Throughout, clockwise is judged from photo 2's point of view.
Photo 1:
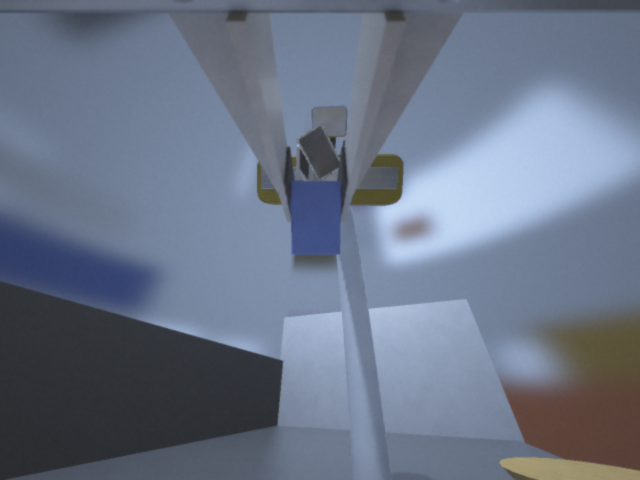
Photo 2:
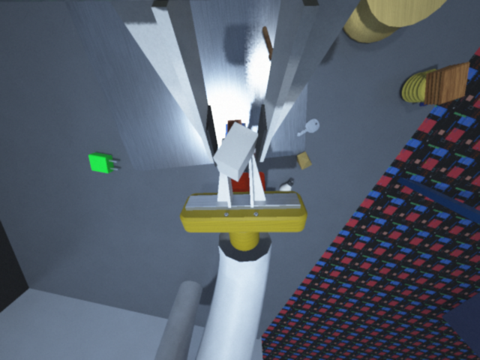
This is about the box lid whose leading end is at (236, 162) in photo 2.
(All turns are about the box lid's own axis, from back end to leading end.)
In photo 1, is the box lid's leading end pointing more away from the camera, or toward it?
toward
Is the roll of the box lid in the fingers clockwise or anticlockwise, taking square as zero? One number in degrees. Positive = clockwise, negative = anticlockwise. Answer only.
+29
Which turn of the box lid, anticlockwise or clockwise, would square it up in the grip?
anticlockwise
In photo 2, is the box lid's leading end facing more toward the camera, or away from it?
away
